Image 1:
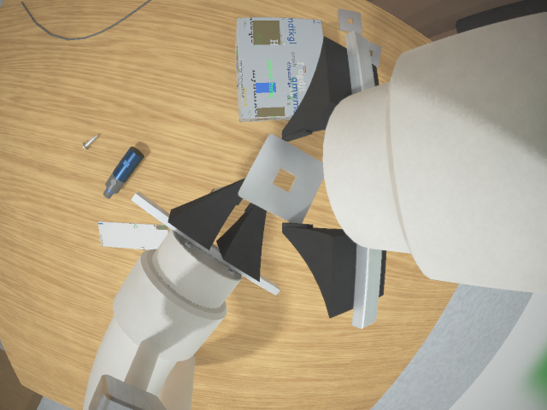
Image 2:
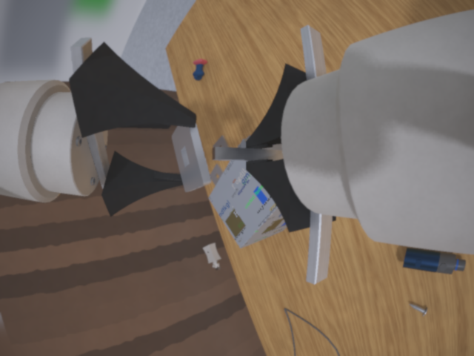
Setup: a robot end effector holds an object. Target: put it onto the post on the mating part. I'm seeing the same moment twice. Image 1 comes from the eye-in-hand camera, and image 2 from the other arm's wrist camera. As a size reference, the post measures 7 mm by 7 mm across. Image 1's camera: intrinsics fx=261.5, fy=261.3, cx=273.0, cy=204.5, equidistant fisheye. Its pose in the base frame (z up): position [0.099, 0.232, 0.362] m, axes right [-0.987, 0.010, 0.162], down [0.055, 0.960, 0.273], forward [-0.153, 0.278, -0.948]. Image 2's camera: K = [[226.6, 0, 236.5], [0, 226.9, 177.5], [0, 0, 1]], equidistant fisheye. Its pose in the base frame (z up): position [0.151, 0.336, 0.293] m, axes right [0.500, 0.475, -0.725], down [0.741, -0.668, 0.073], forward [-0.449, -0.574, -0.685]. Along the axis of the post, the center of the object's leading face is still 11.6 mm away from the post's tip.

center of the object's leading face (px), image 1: (283, 180)
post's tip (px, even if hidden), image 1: (270, 189)
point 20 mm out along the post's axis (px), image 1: (288, 187)
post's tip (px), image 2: (213, 153)
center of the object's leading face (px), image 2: (192, 155)
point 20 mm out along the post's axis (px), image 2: (178, 152)
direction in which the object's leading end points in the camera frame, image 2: [0.85, -0.22, 0.47]
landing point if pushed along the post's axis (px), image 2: (211, 155)
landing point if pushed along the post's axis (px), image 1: (273, 182)
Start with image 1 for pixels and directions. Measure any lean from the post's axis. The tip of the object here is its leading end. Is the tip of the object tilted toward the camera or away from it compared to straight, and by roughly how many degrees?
Away from the camera, 15°
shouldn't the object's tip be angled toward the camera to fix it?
yes
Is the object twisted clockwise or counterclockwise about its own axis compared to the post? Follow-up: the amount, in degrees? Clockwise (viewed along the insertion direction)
counterclockwise, 8°
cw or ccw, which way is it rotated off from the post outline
ccw
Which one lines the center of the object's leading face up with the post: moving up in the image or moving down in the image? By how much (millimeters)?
down, 3.8 mm
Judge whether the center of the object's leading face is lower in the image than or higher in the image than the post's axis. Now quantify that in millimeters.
higher, 3.8 mm
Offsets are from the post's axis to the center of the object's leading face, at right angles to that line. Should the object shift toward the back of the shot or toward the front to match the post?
Toward the front
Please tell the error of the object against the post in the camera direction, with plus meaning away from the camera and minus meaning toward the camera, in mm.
+2.6 mm
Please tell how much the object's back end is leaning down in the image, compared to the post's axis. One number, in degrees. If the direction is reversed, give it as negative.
-3
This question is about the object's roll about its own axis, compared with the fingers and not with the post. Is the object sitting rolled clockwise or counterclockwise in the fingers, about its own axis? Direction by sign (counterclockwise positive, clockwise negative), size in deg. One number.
-27
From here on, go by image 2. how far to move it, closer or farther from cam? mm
closer, 4.5 mm
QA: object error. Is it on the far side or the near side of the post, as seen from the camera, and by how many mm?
Far side, 4.5 mm
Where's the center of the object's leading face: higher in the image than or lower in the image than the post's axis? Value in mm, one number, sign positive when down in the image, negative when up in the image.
1.4
